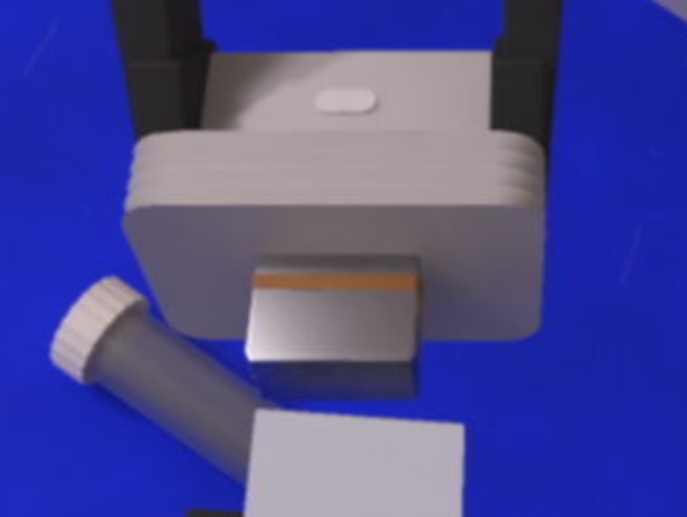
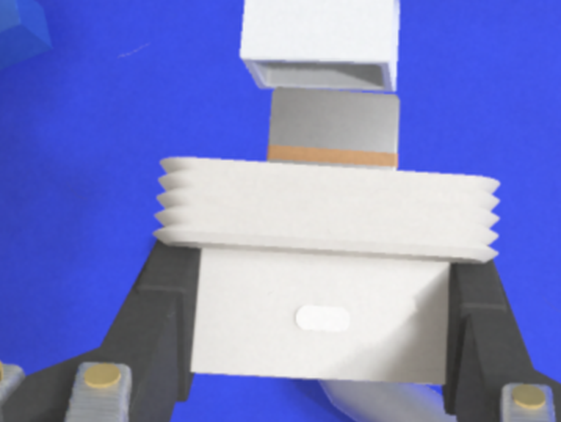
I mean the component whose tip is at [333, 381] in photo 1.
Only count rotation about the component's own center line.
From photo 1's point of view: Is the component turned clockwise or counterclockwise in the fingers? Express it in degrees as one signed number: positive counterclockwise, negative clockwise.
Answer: 0
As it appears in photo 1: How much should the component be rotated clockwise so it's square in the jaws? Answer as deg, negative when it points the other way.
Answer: 0
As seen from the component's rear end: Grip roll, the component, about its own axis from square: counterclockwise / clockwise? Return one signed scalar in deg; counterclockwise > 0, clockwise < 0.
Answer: 0
